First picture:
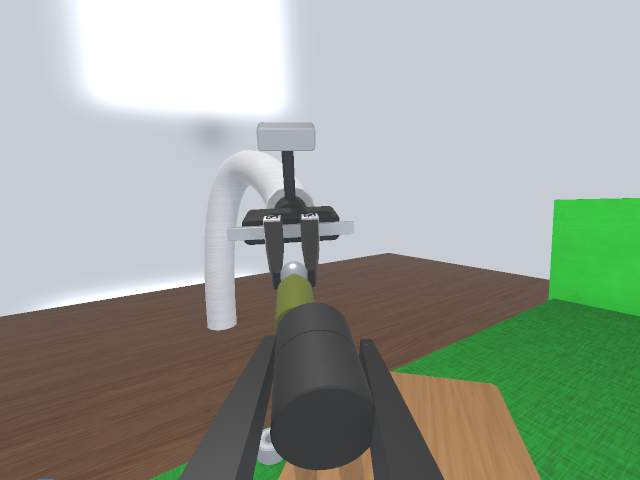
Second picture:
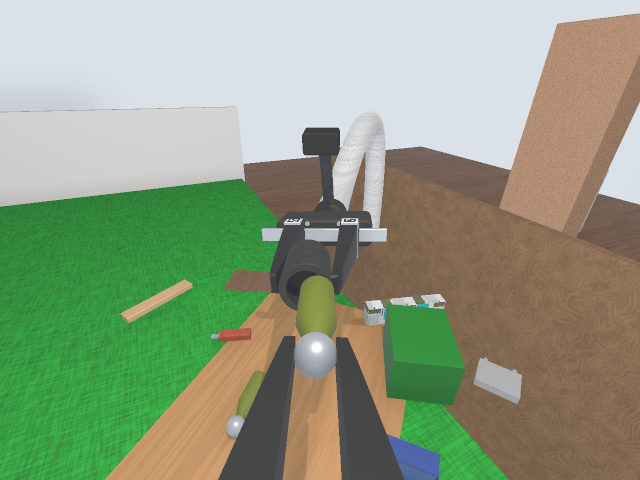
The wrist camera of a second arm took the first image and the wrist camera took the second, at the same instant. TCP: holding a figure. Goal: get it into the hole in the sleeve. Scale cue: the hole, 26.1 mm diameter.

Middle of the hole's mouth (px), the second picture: [305, 288]
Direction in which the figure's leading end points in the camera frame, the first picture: [0.10, 0.30, -0.95]
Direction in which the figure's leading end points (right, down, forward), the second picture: [0.00, -0.30, 0.95]
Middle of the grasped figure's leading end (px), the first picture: [296, 325]
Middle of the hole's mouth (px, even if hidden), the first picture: [312, 334]
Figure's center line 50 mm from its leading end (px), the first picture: [294, 282]
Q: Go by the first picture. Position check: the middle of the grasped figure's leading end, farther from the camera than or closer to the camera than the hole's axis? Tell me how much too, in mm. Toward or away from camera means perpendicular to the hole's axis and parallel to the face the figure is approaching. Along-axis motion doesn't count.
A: Closer, 2.1 mm
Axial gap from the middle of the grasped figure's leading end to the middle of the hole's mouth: 6.0 mm
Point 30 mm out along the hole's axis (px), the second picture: [302, 312]
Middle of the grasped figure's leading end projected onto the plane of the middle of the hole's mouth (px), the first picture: [296, 332]
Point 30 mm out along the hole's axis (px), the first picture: [308, 304]
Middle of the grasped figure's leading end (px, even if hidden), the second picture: [317, 290]
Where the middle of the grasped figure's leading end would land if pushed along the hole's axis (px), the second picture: [317, 286]
